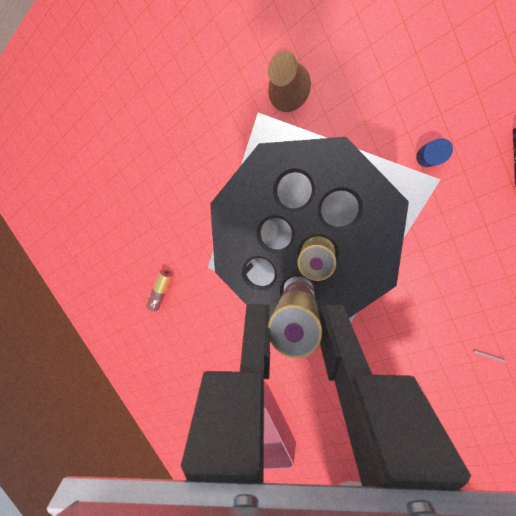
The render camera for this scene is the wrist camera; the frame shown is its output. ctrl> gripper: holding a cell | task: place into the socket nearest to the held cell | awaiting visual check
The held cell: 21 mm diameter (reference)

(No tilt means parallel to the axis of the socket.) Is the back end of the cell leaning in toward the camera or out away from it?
toward
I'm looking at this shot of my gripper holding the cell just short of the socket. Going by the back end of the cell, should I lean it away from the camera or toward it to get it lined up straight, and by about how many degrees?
Away from the camera, 13°
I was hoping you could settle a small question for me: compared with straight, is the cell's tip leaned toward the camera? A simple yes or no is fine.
No
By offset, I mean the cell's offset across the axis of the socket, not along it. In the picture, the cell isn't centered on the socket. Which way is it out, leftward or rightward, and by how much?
Rightward, 1.1 mm
